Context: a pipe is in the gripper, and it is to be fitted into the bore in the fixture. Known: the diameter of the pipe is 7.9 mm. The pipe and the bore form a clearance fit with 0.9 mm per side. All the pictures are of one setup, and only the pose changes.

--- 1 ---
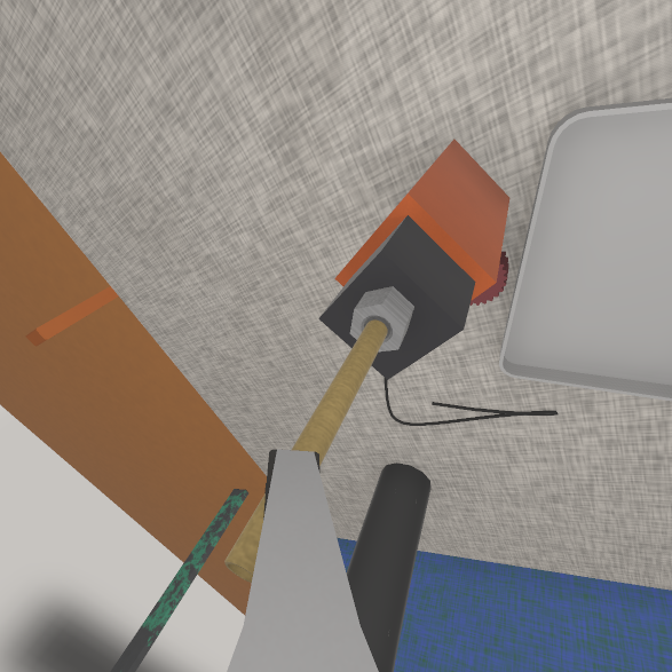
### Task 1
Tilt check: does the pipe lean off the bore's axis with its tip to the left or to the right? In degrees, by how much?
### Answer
0 deg
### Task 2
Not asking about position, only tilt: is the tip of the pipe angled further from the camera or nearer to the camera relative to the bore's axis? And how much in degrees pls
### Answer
0 deg
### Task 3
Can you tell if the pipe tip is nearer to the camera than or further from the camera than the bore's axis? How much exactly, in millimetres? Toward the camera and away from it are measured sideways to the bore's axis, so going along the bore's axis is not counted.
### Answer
0.0 mm
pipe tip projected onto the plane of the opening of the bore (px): (376, 329)
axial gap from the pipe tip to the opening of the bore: 0.1 mm

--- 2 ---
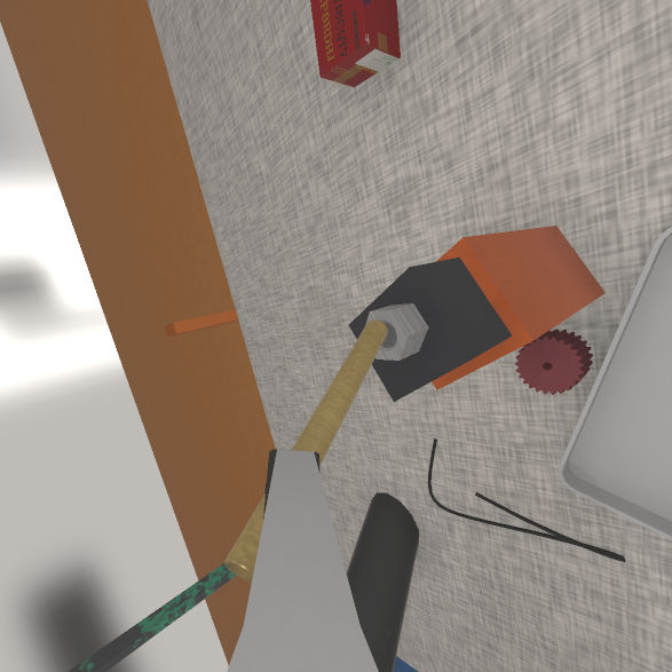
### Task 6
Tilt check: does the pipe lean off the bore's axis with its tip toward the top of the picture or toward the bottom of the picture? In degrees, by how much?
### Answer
24 deg up
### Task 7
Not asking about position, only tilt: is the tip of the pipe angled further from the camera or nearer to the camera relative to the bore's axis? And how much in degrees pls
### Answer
12 deg further
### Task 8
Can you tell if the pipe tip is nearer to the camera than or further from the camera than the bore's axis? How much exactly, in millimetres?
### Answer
3.0 mm nearer
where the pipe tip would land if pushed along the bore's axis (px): (387, 325)
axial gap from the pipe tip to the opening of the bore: 6.5 mm
